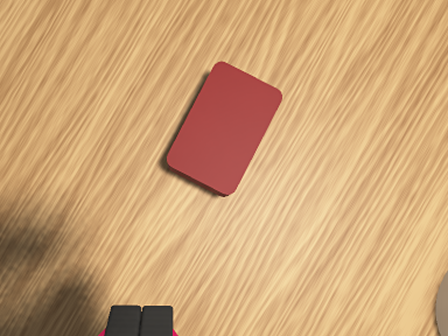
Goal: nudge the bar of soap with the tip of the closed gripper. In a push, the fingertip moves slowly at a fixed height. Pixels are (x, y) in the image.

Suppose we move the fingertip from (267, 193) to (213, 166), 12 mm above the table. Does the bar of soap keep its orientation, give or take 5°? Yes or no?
No
